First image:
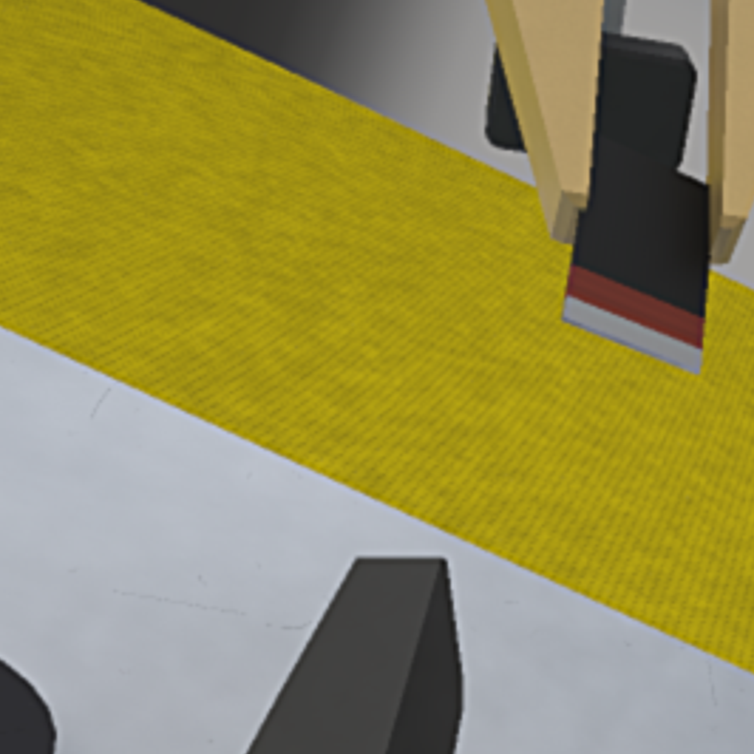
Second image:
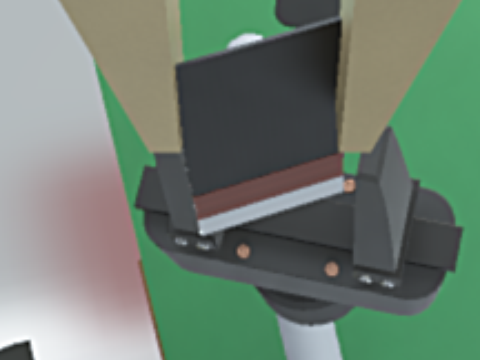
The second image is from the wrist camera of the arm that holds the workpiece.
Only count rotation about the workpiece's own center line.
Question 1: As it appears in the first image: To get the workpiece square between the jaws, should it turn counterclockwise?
yes
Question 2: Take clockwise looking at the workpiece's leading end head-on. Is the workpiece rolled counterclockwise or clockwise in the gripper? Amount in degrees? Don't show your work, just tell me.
clockwise, 18°
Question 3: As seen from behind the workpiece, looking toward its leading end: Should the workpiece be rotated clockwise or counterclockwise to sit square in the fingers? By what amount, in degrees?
clockwise, 18°
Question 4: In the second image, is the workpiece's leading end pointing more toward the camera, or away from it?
away
